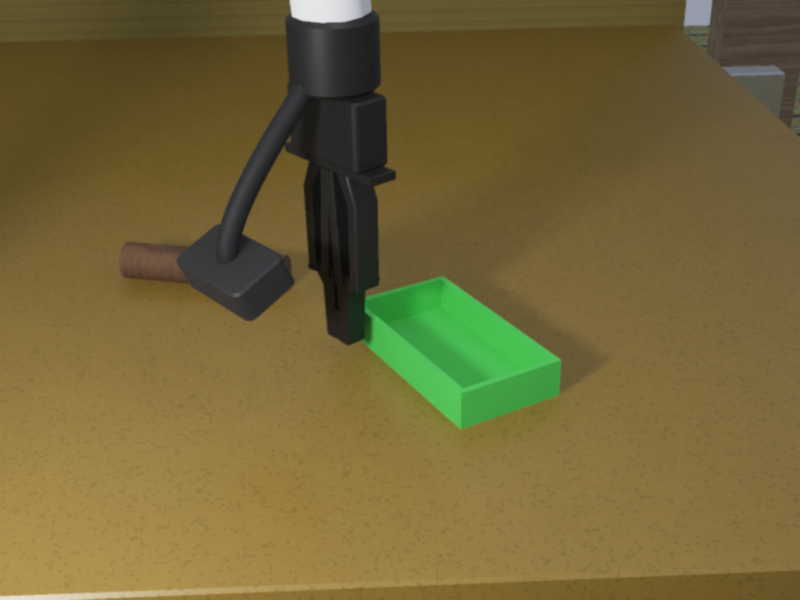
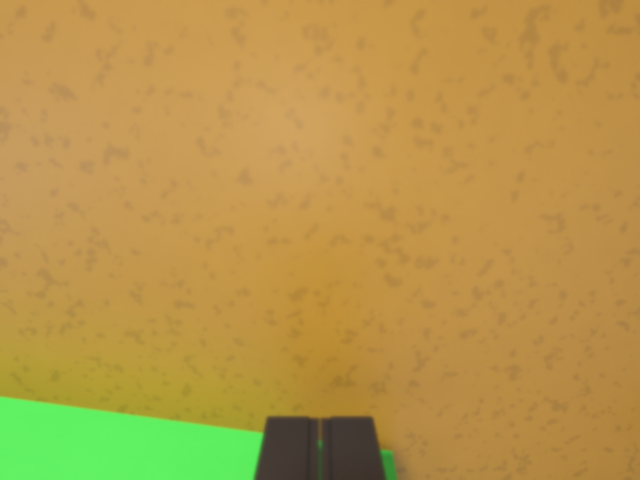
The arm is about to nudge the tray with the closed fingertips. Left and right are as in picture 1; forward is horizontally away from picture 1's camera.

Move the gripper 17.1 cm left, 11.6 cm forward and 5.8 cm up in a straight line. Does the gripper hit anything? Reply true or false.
false
